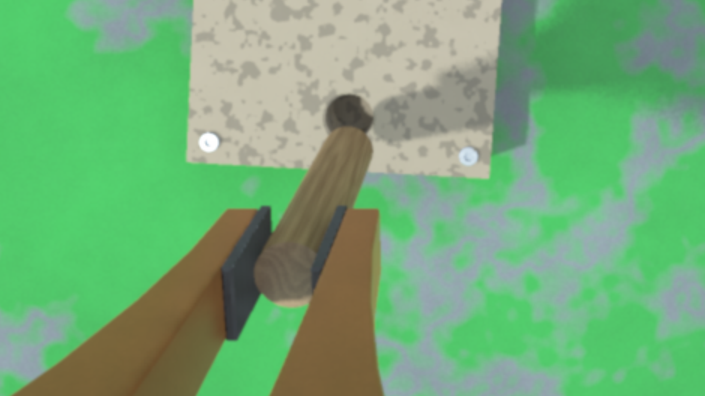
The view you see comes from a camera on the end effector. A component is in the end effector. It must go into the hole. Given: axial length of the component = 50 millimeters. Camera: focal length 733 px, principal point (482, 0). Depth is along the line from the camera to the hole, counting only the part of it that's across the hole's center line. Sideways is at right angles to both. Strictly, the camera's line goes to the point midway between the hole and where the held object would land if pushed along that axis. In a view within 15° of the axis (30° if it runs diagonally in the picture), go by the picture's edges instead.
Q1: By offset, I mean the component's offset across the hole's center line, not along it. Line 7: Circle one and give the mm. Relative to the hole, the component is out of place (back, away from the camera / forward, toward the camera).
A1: Back, away from the camera, 2.4 mm
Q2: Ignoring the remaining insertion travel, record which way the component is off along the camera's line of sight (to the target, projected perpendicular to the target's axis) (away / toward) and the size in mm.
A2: Away, 2.4 mm
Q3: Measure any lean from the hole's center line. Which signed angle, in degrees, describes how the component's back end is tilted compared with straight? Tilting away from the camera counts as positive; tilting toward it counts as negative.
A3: +7.1°
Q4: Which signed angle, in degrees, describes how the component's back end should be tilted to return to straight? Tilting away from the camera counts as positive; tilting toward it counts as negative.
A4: -7.1°
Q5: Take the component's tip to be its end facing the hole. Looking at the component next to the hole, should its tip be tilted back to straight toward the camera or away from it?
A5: Its tip should be tilted back away from the camera.
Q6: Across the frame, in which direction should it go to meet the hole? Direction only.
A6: left
